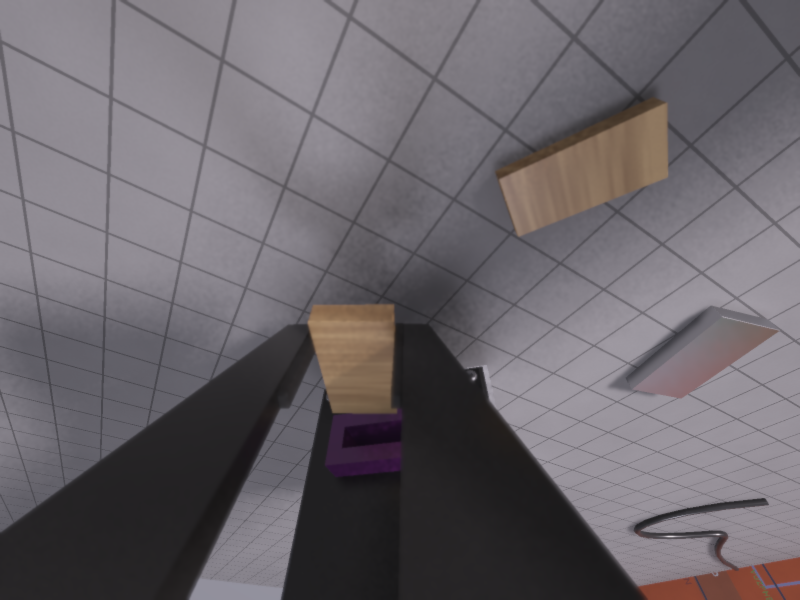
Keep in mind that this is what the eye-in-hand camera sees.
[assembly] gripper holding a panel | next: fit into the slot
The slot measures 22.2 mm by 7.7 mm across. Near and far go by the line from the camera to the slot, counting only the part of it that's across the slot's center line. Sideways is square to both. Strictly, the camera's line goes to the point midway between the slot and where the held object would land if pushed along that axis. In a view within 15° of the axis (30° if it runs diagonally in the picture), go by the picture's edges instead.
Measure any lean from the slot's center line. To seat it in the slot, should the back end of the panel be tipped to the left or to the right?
left
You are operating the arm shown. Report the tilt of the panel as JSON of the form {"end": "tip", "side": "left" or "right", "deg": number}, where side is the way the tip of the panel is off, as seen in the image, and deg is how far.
{"end": "tip", "side": "left", "deg": 12}
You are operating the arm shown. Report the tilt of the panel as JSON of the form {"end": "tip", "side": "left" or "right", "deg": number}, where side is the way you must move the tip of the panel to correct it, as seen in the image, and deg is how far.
{"end": "tip", "side": "right", "deg": 12}
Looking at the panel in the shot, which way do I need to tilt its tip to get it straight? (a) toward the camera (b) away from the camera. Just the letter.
a
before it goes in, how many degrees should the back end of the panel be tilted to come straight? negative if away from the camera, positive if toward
-8°
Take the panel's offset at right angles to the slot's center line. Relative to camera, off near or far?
Far
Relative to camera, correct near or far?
Near
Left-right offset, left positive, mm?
-3 mm
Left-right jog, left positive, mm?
3 mm
